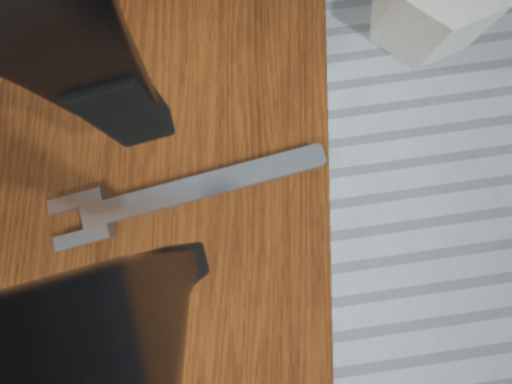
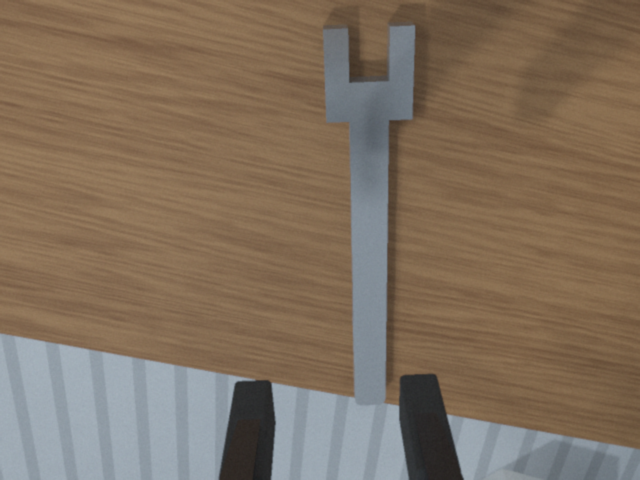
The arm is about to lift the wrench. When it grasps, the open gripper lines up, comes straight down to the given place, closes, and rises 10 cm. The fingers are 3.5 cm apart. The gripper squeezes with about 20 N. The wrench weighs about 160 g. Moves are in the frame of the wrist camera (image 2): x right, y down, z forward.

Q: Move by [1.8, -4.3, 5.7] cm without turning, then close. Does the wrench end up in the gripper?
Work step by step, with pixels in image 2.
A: Open fingertips: [332, 247] and [426, 243]
Their height above the table: 1.5 cm
Way in: clear.
Between the pads: nothing. They close 0.7 cm short of it.
Answer: No.

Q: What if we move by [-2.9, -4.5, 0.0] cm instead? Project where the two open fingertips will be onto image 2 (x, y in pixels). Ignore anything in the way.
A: [170, 243] and [294, 238]

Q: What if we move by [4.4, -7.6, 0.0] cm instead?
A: [430, 133] and [555, 127]

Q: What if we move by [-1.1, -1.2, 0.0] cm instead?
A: [235, 359] and [360, 354]

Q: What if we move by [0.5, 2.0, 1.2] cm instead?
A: [295, 457] and [411, 453]

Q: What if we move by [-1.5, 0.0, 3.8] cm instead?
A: [238, 373] and [340, 369]

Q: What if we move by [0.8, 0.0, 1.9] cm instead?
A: [305, 386] and [418, 381]
